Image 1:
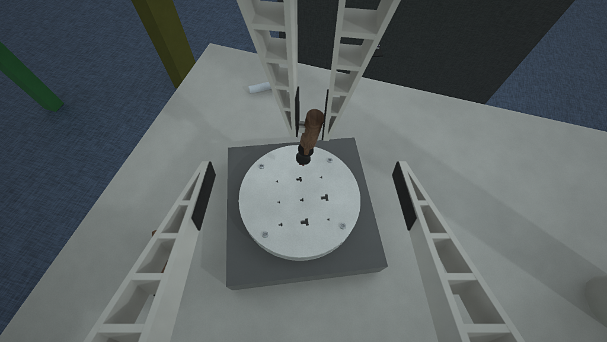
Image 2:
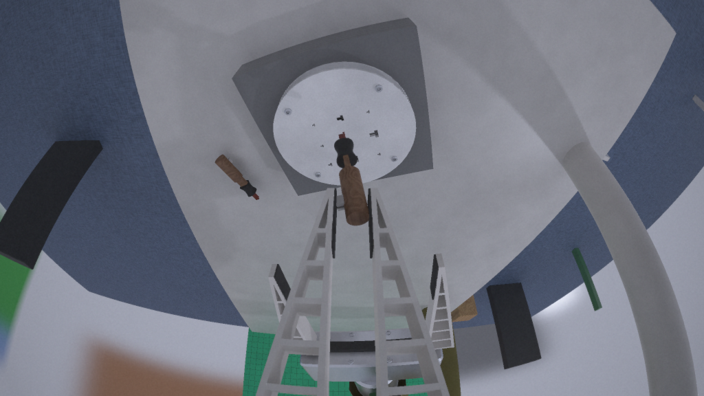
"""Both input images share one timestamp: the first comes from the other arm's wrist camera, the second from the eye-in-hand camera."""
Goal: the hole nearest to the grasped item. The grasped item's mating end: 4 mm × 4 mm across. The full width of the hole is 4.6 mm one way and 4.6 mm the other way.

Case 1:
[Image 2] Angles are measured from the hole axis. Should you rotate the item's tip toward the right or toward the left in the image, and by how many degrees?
Toward the right, 7°
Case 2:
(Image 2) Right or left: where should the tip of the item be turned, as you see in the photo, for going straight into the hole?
right
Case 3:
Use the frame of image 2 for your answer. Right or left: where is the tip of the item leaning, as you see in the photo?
left
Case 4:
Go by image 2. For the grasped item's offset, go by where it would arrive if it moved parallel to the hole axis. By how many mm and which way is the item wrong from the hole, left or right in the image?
1.2 mm right
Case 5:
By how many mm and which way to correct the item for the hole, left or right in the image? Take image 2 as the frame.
1.2 mm left
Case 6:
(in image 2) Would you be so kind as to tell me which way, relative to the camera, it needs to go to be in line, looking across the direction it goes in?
Away from the camera
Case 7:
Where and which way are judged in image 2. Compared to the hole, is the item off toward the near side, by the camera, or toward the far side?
Toward the near side, 2.4 mm.
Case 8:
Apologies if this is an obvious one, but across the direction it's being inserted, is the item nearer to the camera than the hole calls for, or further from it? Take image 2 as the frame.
nearer
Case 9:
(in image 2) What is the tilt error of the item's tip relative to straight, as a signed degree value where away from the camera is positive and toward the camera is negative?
-2°
